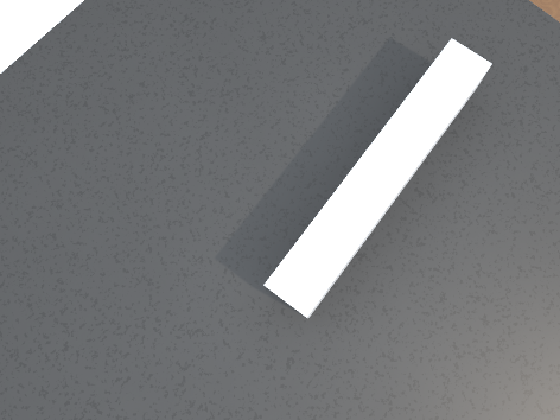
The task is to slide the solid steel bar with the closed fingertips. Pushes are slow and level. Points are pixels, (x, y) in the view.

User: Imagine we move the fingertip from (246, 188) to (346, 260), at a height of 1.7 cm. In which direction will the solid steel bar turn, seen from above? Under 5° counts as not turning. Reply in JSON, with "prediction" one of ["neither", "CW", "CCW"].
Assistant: {"prediction": "CCW"}
